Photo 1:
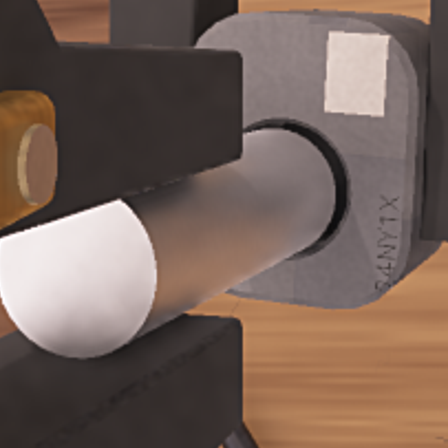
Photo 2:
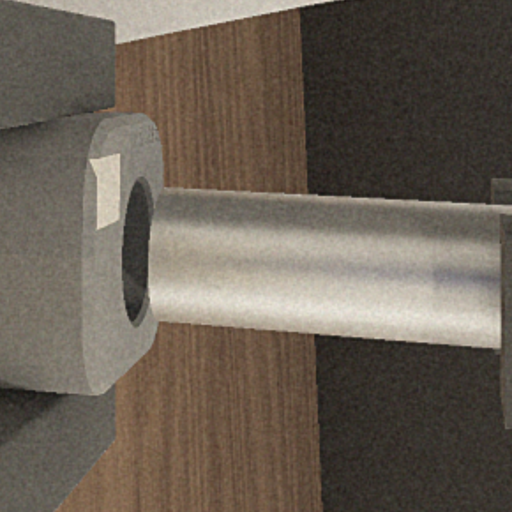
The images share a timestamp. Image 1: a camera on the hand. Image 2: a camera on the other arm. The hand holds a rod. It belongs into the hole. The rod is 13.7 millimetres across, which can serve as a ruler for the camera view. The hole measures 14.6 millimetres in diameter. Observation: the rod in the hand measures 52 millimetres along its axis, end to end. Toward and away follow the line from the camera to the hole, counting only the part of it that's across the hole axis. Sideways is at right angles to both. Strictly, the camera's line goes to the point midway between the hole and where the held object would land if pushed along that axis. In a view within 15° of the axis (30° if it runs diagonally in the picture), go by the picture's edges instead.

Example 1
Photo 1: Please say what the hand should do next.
It's lined up and straight, so guide it straight in.
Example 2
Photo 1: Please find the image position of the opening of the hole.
(281, 189)
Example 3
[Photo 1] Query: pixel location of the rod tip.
(273, 191)
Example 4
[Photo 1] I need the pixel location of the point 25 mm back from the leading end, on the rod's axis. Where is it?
(194, 223)
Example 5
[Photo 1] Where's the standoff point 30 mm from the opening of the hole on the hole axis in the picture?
(191, 226)
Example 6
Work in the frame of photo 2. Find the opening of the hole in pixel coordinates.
(139, 251)
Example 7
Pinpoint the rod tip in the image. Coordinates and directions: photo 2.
(162, 253)
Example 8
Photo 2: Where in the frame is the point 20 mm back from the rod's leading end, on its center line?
(359, 266)
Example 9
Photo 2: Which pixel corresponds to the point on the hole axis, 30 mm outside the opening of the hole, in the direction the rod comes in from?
(437, 265)
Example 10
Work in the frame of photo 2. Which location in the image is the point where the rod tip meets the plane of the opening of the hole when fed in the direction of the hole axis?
(139, 252)
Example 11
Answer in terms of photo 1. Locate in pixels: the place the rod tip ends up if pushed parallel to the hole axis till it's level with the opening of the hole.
(280, 189)
